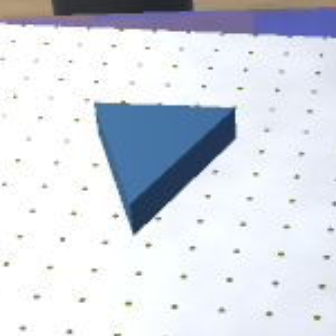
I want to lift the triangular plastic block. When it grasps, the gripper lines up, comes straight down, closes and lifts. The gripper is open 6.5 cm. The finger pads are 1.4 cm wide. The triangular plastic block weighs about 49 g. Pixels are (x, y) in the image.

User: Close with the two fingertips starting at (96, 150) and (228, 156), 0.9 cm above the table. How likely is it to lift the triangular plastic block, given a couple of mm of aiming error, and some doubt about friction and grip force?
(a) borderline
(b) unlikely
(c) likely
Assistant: a
